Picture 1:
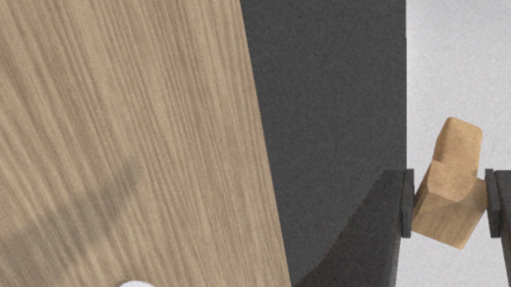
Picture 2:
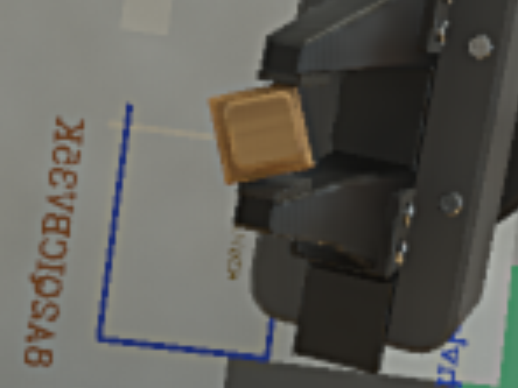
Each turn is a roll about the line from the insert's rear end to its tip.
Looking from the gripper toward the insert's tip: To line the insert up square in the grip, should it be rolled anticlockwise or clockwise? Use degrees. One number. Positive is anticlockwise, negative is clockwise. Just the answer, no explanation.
22
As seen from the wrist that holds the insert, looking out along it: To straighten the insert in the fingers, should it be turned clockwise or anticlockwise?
Anticlockwise
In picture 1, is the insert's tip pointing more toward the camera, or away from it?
Away
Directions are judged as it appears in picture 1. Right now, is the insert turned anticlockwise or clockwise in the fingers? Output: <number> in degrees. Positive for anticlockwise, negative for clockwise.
-22
